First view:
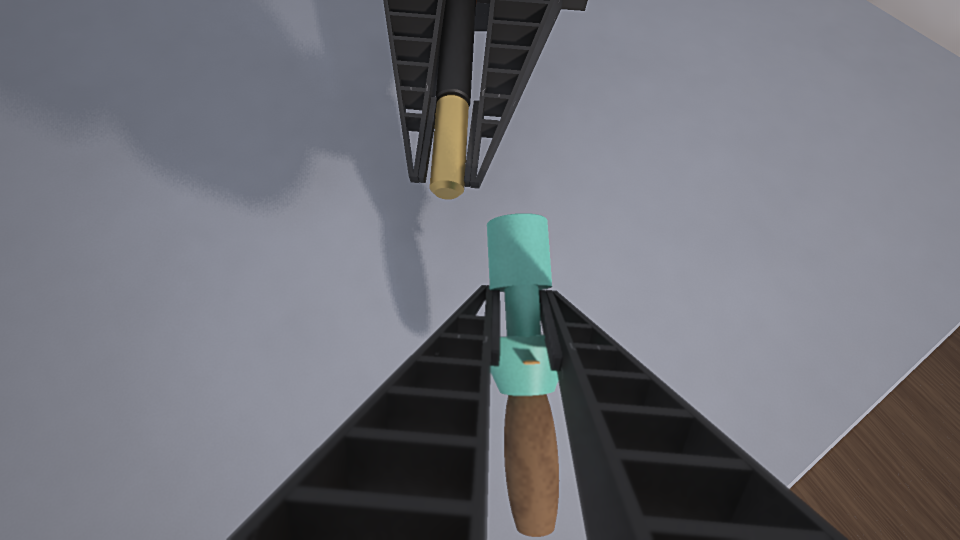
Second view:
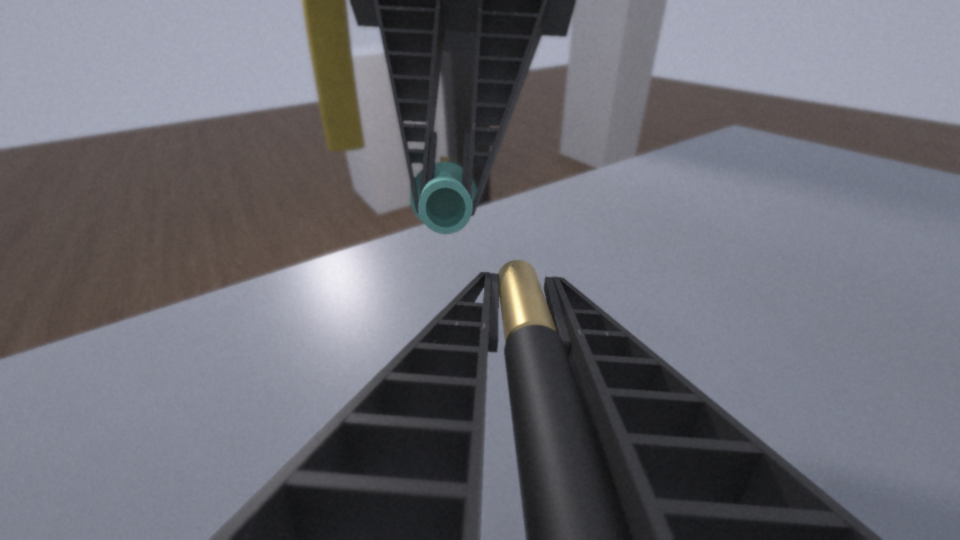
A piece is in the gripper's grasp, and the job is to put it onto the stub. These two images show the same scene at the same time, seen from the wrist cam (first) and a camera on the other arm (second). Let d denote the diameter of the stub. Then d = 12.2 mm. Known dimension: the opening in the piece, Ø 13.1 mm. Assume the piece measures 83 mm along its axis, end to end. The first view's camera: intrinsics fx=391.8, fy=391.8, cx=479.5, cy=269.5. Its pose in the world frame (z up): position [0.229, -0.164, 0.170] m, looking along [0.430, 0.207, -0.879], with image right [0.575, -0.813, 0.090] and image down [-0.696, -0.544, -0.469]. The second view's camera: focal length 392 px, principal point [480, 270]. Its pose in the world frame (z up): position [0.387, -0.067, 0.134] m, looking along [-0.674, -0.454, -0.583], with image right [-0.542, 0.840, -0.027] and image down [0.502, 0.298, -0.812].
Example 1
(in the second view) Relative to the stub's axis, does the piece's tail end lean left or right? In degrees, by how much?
left, 5°

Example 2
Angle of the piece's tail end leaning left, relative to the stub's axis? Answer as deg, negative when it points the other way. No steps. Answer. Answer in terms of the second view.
5

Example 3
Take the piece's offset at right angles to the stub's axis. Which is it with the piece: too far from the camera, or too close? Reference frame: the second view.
Too close to the camera, 17.9 mm.

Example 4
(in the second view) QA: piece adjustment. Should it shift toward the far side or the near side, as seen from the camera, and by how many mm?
Far side, 17.9 mm

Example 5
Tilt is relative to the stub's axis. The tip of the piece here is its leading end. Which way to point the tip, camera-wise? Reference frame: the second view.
Away from the camera.

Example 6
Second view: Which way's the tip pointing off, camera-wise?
Toward the camera.

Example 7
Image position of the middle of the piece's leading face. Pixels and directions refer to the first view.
[516, 222]

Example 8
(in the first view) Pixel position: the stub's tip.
[446, 193]

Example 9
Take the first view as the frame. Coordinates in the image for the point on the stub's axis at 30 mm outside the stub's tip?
[440, 276]

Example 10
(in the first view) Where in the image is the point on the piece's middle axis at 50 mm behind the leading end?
[527, 397]

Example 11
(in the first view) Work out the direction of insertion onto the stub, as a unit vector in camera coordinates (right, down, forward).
[0.04, -0.96, 0.29]

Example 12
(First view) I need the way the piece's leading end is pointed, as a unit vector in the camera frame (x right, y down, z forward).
[-0.04, -0.99, 0.16]

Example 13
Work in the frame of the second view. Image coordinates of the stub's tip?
[516, 275]

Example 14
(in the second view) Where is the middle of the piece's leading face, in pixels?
[445, 207]

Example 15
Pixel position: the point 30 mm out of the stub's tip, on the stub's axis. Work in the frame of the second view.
[508, 242]

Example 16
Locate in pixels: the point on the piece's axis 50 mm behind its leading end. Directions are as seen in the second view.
[443, 192]

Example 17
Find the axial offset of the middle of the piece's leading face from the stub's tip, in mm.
16.8 mm

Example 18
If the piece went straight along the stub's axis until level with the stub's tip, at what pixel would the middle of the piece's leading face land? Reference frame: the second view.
[441, 223]

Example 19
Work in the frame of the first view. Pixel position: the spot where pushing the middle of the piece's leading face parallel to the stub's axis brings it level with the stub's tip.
[517, 172]

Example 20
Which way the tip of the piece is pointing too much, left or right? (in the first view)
It points too much to the left.

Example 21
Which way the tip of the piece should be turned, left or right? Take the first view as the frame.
It should be turned to the right.
